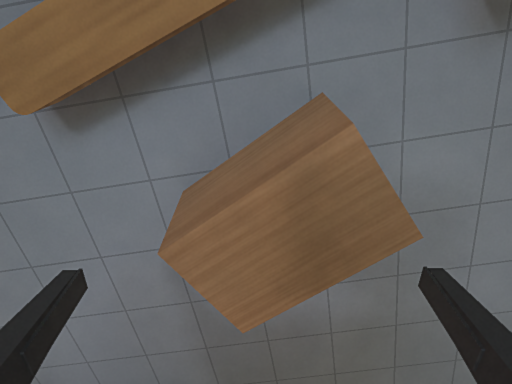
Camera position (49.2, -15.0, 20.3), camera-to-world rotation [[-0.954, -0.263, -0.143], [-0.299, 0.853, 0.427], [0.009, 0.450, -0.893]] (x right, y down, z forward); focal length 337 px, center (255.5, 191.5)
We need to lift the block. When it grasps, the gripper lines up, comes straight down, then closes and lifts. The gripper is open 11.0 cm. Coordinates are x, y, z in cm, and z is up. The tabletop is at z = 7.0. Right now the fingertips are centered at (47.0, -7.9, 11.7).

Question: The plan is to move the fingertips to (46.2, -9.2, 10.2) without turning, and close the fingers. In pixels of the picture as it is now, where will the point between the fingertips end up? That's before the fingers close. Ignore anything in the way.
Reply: (286, 226)

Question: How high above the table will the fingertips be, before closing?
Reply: 3.2 cm

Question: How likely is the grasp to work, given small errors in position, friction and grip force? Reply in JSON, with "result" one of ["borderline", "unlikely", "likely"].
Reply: {"result": "likely"}

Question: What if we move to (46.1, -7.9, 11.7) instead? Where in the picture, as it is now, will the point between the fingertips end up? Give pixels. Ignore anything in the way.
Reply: (279, 283)

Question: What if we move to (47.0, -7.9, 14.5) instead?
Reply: (253, 352)

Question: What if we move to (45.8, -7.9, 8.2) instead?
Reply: (279, 228)

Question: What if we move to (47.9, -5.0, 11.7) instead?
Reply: (205, 332)

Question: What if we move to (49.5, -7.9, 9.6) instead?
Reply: (187, 224)
